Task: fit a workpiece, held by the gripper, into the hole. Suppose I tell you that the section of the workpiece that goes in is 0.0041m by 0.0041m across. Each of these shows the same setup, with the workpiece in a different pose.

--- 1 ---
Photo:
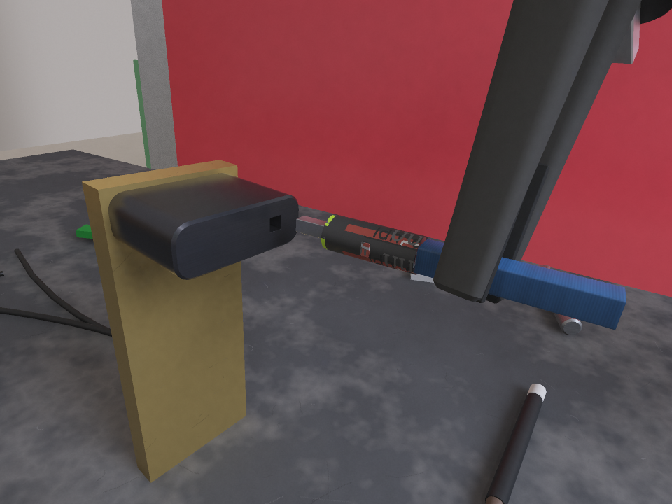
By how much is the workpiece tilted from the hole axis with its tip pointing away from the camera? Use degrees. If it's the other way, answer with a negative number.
-8

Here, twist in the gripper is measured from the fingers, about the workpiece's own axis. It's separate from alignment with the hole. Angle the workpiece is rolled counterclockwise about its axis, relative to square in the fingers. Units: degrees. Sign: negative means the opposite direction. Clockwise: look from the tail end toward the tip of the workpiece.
23

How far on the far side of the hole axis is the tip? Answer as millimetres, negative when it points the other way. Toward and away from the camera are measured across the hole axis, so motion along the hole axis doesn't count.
1.2

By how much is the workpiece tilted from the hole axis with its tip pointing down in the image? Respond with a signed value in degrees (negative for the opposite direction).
5

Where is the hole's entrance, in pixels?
(275, 223)

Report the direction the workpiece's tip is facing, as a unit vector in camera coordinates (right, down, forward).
[-0.87, -0.26, 0.42]

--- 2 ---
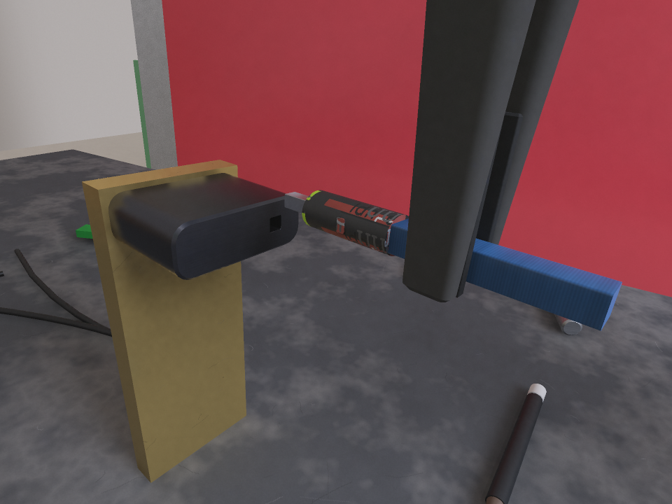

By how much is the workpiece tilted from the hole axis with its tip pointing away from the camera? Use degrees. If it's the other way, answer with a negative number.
2

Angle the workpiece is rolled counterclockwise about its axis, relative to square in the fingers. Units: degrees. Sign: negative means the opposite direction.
0

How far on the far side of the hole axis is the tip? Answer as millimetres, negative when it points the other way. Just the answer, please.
-4.0

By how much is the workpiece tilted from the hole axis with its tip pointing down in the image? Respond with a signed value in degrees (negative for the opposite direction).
0

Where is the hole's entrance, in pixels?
(275, 223)

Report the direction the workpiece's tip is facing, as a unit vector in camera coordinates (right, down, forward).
[-0.75, -0.31, 0.59]

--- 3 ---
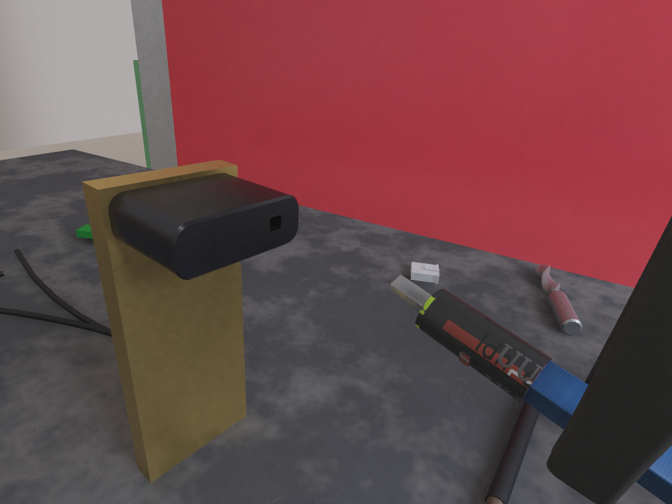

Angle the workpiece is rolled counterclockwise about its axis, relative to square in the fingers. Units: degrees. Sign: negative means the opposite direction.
26

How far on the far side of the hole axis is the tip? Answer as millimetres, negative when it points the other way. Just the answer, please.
1.7

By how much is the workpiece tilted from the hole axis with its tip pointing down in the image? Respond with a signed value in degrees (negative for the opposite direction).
-11

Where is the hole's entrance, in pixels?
(275, 223)

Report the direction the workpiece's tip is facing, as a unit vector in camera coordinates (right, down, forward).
[-0.69, -0.49, 0.53]

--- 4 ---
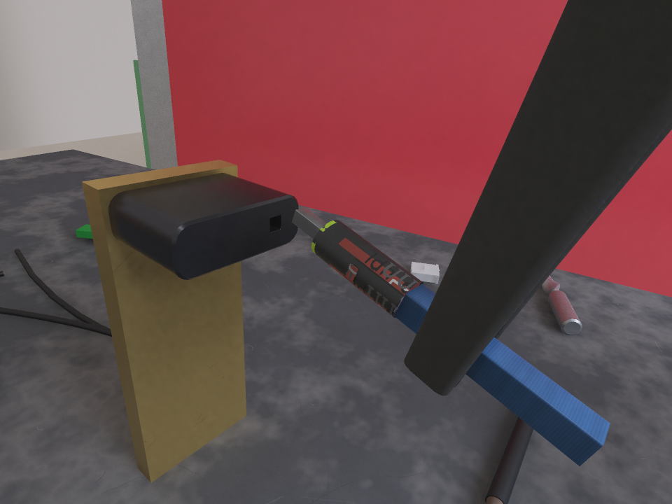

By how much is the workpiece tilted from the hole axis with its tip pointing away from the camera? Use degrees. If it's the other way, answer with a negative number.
-7

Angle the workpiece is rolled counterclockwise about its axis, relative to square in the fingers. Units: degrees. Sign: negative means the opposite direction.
-4

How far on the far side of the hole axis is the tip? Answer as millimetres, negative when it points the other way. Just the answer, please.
-8.6

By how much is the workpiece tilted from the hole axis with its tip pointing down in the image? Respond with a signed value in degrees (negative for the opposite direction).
-15

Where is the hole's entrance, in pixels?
(275, 223)

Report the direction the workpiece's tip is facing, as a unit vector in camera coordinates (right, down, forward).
[-0.71, -0.56, 0.42]
